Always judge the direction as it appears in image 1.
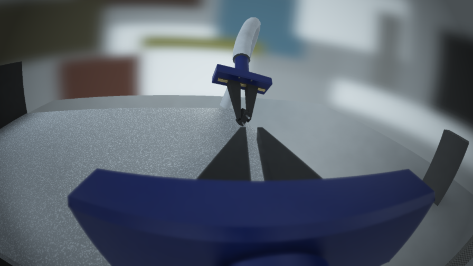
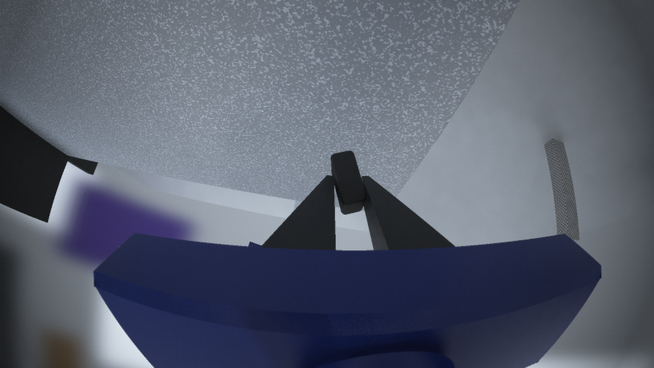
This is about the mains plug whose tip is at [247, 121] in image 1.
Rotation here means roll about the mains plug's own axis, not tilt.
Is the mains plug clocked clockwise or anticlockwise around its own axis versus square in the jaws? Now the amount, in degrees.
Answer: 14 deg clockwise
